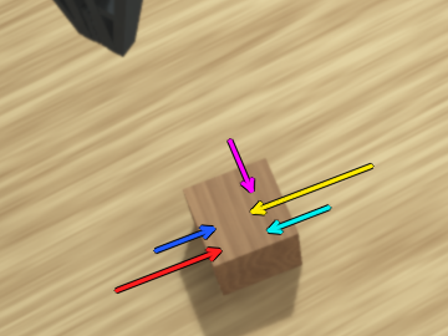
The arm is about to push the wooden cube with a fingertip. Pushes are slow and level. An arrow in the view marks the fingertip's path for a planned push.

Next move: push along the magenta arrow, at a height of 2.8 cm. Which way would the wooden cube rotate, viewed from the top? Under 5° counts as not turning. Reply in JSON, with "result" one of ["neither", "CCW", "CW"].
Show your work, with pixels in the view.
The push goes from (230, 140) to (251, 190).
In the view, it goes mostly down.
The center of mass is at (244, 228). Projected to the push's height, it's at (242, 219).
The push's line passes right of the center of mass.
Pushing down, right of the center of mass, turns it clockwise.
Answer: {"result": "CW"}
